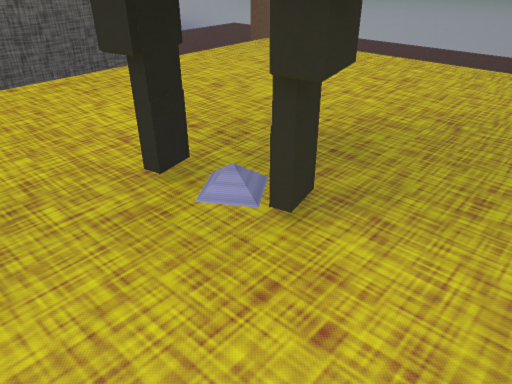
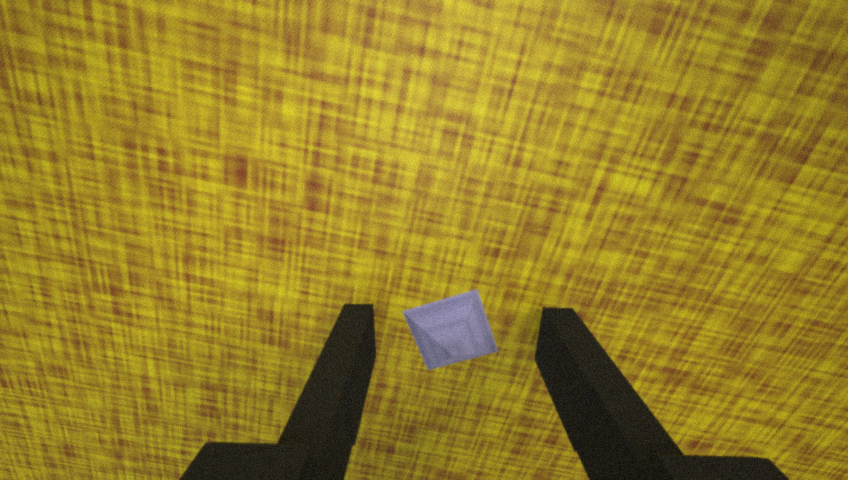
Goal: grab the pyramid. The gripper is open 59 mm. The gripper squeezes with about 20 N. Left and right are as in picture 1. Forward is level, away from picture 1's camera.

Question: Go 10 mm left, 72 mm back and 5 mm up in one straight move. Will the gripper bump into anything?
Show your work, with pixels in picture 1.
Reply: Path of the gripper's tip: (225, 179) to (176, 275)
Height above the table: 7 mm to 12 mm
Nothing is in the way.
Answer: No
